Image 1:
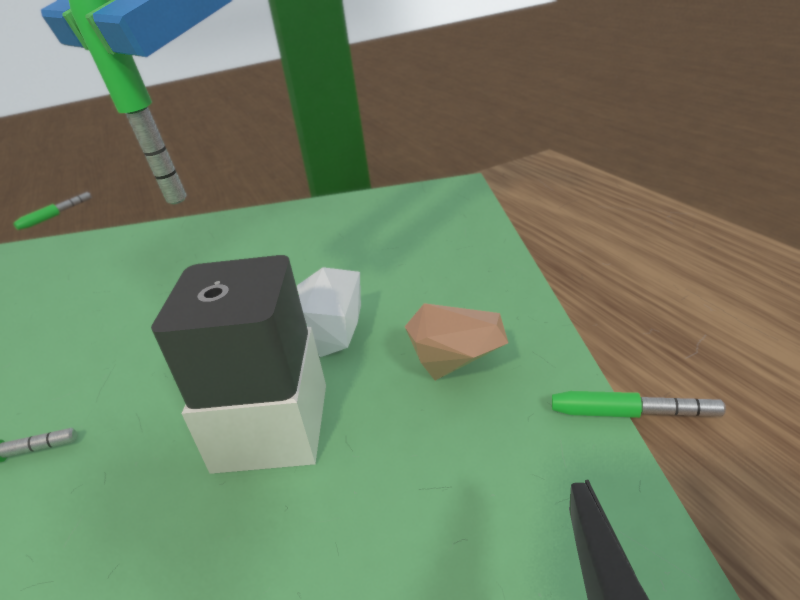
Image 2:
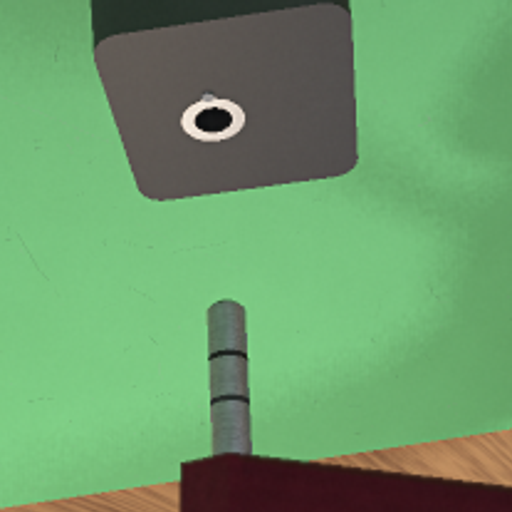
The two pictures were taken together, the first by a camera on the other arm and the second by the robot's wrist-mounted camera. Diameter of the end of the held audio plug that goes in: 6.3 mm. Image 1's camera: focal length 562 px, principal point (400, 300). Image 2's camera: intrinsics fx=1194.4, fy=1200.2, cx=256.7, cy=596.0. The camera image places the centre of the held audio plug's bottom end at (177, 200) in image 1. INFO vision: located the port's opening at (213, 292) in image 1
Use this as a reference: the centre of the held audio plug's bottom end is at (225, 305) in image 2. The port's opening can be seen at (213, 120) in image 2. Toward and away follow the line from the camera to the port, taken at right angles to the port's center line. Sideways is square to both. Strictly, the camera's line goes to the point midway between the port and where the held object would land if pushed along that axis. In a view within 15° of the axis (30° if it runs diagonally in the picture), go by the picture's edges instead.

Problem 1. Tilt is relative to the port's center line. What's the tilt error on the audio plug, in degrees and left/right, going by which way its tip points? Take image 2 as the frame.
2° right
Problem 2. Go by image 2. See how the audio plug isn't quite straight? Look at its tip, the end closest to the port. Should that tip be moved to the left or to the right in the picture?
Left
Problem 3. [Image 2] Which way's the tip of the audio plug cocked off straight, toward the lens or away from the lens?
Toward
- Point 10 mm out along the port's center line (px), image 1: (204, 268)
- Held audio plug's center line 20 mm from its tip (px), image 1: (150, 140)
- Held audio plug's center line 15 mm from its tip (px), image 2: (229, 393)
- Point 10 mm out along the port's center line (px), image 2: (217, 170)
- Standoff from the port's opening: 35.2 mm
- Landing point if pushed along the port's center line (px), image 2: (210, 121)
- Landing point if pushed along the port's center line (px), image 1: (211, 293)
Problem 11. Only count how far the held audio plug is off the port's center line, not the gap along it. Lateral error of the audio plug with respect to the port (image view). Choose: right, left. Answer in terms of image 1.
Left
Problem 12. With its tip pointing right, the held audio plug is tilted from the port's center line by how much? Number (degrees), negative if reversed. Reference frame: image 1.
4
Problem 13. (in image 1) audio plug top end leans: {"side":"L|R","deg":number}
{"side":"L","deg":4}
